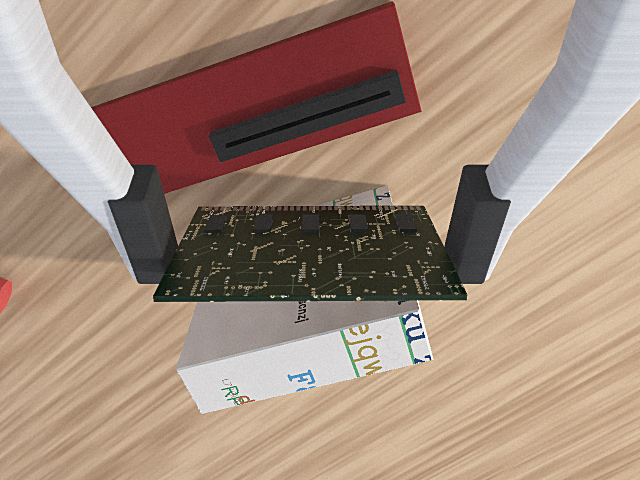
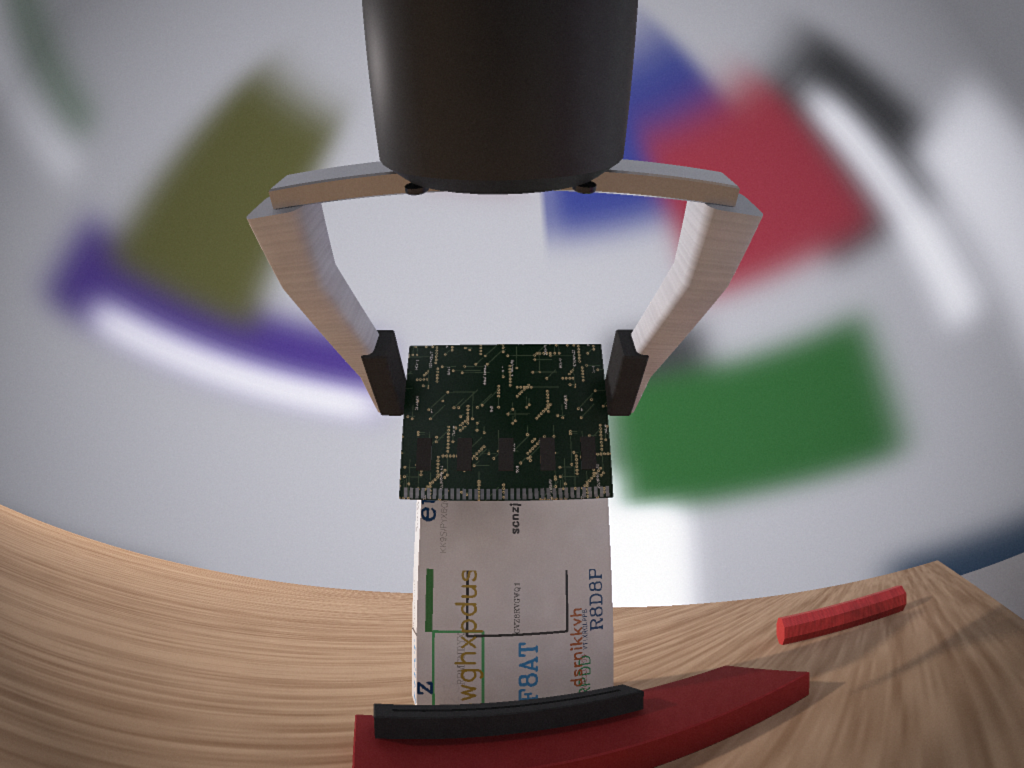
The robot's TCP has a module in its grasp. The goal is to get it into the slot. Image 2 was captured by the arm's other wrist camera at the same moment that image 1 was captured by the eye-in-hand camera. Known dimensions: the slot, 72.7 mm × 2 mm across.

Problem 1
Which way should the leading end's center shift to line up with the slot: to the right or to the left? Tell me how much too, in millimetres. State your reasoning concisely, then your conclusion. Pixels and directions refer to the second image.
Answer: Leading end at (505,500), slot at (515,706)
Gap along the axis ≈ 67.1 mm
Pushed straight in, it lands at (505,699)
Its miss has a component of 10.0 px to the left
Scale that way ≈ 3.27 px/mm
Offset = 10.0 / 3.27 = 3.1 mm
Final answer: 3.1 mm right
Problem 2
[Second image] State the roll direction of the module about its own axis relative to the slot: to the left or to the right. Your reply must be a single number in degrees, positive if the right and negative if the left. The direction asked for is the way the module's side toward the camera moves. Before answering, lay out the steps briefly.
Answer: Across its leading end, its midline runs from (403,499) to (608,497)
Matched to the slot, that would run from (400,496) to (597,501)
So it's rolled about 18° to the left
Final answer: -18
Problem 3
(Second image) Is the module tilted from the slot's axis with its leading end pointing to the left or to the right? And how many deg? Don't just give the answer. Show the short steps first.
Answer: Leading end at (505,500)
50 mm back along its center line: (505,362)
If it were straight, that would be at (506,367)
The difference has a component of 1.3 px to the left
At about 2.7 px/mm, that's 1.3 / 2.7 = 0.5 mm
Its rear end leans asin(0.5 / 50) = 1° that way, so its leading end points to the right
Final answer: 1° right
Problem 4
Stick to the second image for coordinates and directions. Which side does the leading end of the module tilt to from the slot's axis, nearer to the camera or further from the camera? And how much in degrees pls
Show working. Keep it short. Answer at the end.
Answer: If it were straight, the module would be seen about 100° from end-on
It's seen about 95° from end-on
Its rear end leans 100 - 95 = 5° nearer to the camera, so its leading end points further from the camera
Final answer: 5° further
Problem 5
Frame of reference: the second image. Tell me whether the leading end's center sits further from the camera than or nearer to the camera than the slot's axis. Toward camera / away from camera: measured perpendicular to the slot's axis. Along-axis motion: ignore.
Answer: Further
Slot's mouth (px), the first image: (305,120)
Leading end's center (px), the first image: (311,208)
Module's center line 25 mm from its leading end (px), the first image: (311,240)
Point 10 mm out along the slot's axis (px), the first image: (305,127)
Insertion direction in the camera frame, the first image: [0.00, -0.49, 0.87]
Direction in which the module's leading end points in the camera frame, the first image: [-0.01, -0.42, 0.91]
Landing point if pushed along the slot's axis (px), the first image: (313,138)
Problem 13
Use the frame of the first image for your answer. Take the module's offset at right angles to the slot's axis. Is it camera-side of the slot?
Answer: No.
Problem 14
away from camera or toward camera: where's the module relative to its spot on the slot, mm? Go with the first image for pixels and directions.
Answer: away from camera, 7.7 mm
